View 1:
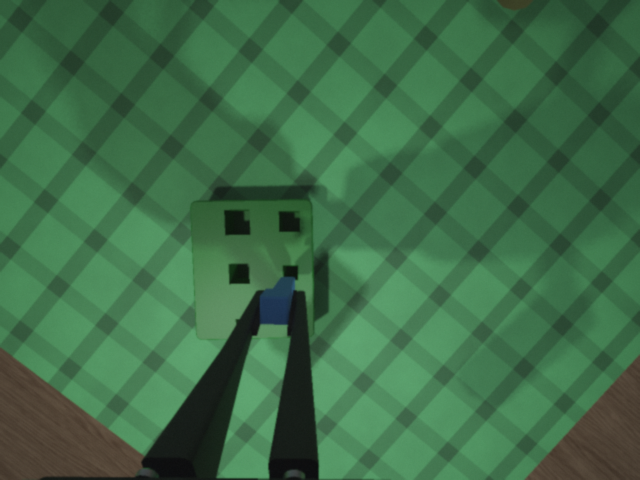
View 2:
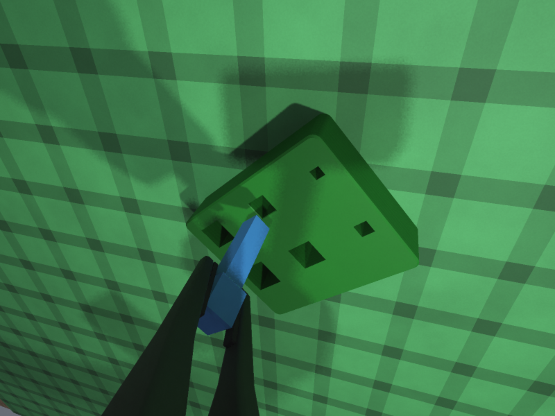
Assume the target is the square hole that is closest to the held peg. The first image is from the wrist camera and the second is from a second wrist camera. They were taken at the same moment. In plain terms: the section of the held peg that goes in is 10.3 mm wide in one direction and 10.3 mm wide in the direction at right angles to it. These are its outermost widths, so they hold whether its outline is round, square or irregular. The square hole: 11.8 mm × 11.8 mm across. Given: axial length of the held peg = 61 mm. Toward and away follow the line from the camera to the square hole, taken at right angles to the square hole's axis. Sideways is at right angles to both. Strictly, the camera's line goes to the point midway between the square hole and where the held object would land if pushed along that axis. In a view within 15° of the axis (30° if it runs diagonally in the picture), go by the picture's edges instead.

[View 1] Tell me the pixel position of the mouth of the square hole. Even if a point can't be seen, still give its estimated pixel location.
(290, 272)
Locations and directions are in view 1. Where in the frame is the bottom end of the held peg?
(288, 284)
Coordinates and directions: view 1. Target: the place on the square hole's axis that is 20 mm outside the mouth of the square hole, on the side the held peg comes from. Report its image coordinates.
(288, 277)
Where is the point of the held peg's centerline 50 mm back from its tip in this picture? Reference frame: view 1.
(277, 304)
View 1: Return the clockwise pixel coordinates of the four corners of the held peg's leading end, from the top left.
(280, 277), (295, 277), (295, 291), (280, 291)
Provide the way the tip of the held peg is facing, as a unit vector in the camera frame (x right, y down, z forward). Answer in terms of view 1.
[0.00, -0.06, 1.00]
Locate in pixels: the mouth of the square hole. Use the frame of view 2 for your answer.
(262, 207)
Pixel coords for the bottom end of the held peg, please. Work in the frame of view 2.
(256, 225)
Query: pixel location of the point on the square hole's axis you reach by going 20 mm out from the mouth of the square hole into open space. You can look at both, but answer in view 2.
(250, 228)
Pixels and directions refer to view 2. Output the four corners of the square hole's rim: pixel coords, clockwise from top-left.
(248, 204), (262, 195), (276, 210), (261, 218)
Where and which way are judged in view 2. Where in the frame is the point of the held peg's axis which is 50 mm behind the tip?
(217, 301)
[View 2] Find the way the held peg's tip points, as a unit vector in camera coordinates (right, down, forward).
[0.27, -0.58, 0.77]
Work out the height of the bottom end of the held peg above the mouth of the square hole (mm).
20.0 mm
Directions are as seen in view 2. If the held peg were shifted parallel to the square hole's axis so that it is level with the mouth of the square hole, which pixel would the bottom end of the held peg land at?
(267, 204)
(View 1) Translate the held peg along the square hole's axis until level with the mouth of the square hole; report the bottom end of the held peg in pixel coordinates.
(290, 278)
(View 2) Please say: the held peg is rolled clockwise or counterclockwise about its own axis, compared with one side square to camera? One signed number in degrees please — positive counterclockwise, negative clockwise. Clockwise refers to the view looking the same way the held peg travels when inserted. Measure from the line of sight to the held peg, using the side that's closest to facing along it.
-26
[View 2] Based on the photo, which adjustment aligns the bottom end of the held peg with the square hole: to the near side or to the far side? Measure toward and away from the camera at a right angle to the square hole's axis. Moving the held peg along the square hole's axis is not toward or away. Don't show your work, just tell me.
far side
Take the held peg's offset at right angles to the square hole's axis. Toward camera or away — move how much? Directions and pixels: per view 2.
4.2 mm away from the camera.
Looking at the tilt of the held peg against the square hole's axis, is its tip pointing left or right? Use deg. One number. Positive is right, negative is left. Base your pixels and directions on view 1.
1
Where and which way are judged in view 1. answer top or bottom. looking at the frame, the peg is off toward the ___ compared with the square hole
bottom
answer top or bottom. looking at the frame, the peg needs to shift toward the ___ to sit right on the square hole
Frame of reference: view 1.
top
